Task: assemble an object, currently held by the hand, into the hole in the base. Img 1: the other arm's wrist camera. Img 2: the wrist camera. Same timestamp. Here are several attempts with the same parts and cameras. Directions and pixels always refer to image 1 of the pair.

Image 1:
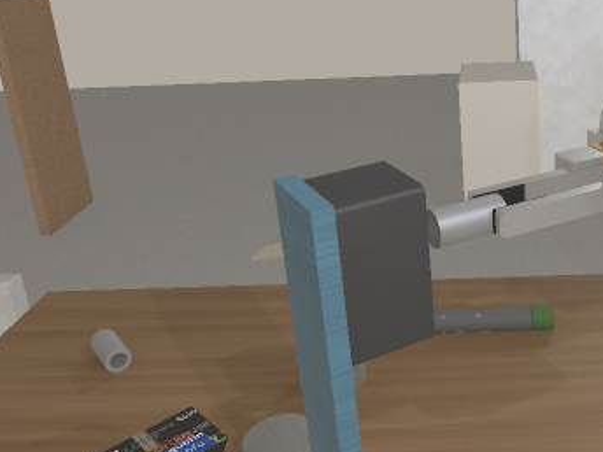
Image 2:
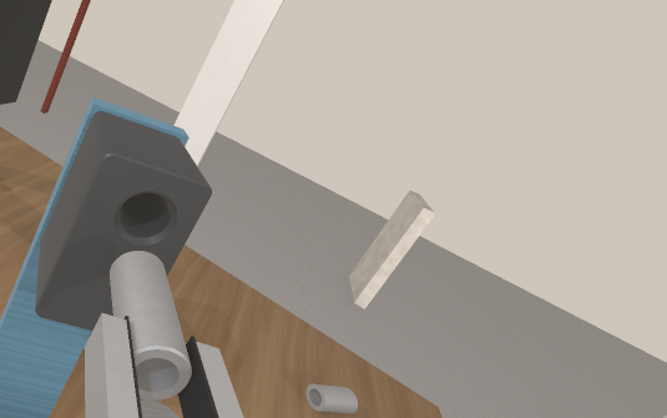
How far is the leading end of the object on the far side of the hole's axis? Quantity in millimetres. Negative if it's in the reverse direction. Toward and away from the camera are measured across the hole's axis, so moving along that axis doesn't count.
4.6

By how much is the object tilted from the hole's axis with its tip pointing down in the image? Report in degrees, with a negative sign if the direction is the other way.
-2
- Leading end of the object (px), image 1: [431, 229]
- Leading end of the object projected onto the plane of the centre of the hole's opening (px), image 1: [405, 236]

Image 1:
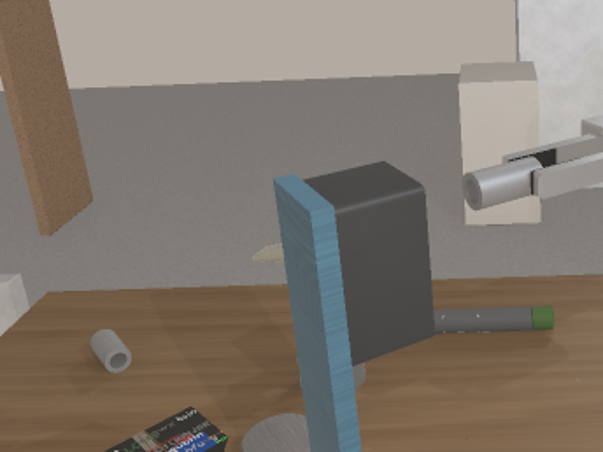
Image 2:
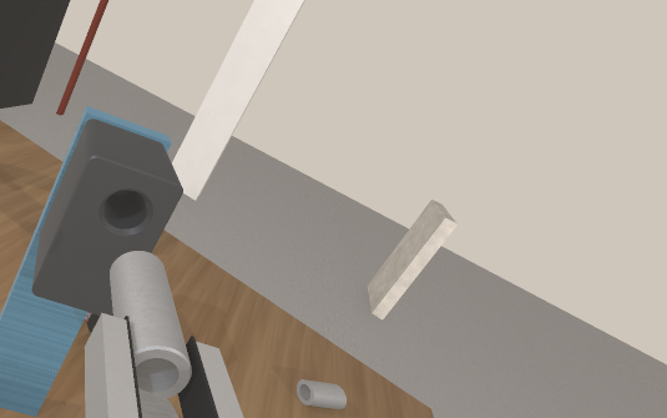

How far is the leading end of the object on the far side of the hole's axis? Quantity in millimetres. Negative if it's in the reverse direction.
0.0

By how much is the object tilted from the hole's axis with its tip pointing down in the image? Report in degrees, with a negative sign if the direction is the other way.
0
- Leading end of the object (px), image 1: [471, 191]
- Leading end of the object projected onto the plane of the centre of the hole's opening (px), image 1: [403, 210]

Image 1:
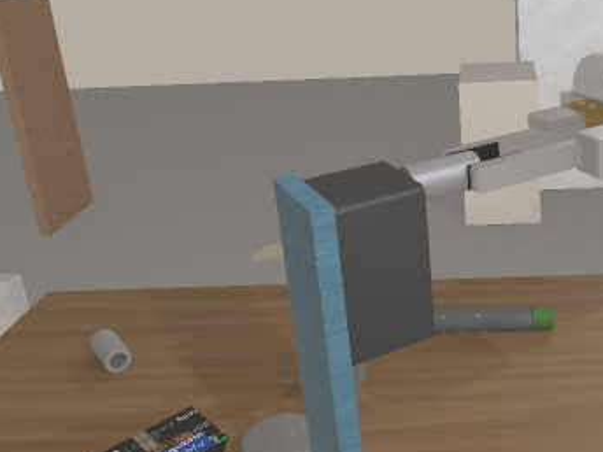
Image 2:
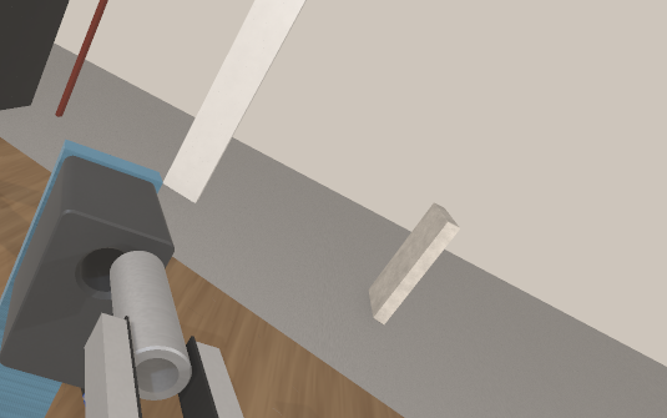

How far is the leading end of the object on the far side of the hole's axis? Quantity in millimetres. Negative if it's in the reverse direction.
2.7

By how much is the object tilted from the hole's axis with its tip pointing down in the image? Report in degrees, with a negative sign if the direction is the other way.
0
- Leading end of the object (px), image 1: [406, 186]
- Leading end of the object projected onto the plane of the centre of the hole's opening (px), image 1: [395, 189]
